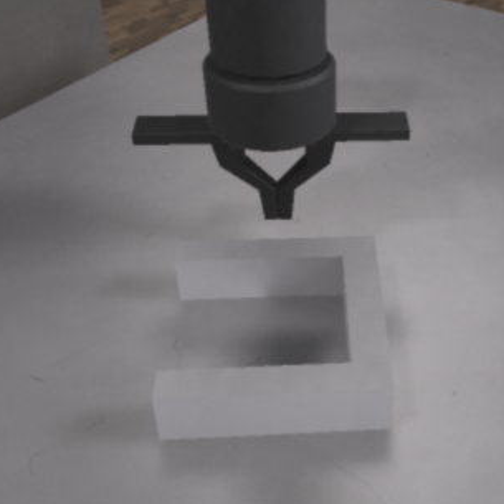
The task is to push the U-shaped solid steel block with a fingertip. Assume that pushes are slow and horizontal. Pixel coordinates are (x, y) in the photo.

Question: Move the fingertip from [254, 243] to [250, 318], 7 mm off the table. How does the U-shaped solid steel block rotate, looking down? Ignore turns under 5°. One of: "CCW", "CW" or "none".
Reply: CCW
